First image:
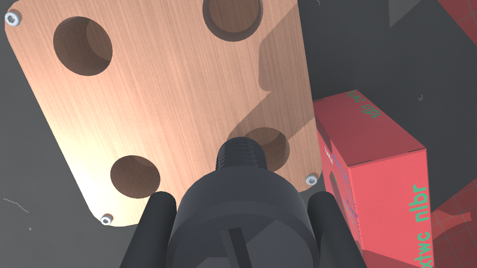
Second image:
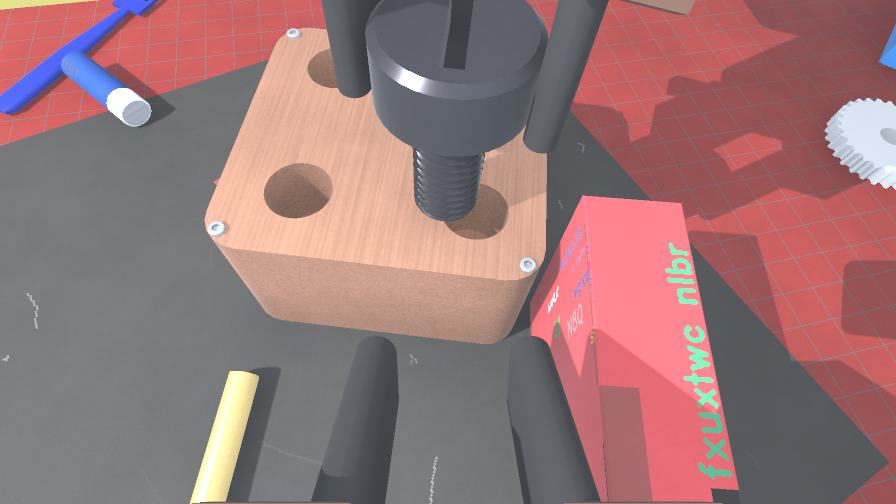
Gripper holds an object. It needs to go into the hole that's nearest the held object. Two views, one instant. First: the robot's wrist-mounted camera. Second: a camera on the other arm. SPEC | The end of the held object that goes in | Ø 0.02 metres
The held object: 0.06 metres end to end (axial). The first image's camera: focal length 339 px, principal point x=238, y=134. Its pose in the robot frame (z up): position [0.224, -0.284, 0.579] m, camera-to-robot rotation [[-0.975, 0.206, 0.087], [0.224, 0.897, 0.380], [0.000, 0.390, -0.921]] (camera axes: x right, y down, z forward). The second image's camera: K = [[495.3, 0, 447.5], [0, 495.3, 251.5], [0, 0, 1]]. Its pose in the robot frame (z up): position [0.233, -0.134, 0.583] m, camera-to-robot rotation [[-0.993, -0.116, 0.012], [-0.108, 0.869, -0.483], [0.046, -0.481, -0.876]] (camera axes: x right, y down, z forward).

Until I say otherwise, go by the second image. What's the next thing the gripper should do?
Shift the object 9.6 mm right and 1.1 mm towards the camera. Then push it straight in.
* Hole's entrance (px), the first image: x=264, y=151
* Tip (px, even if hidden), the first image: x=241, y=157
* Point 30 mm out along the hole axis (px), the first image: x=270, y=190
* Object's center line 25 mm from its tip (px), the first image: x=241, y=191
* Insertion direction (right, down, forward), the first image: [0.00, -0.39, 0.92]
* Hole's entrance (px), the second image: x=475, y=210
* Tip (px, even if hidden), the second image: x=445, y=196
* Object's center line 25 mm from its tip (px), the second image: x=449, y=141
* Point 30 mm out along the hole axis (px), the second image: x=485, y=147
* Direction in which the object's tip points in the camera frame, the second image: [-0.05, 0.48, 0.88]
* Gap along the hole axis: 4.2 mm
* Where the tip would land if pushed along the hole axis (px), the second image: x=445, y=203
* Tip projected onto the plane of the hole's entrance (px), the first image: x=240, y=153

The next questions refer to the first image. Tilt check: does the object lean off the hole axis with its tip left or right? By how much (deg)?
0°
